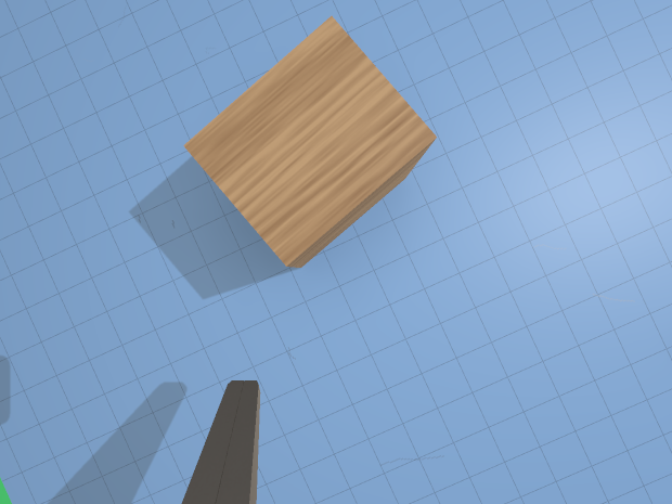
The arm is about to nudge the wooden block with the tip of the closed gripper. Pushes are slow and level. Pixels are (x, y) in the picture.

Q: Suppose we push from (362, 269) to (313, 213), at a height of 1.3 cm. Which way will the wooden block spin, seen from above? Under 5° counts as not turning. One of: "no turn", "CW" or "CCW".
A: CW
